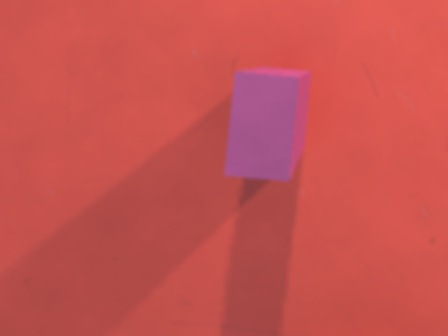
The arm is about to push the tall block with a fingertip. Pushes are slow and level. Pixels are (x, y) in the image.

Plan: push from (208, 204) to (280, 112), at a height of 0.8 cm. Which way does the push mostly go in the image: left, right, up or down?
up

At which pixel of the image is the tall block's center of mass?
(274, 114)

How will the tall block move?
It slides along with almost no turn.
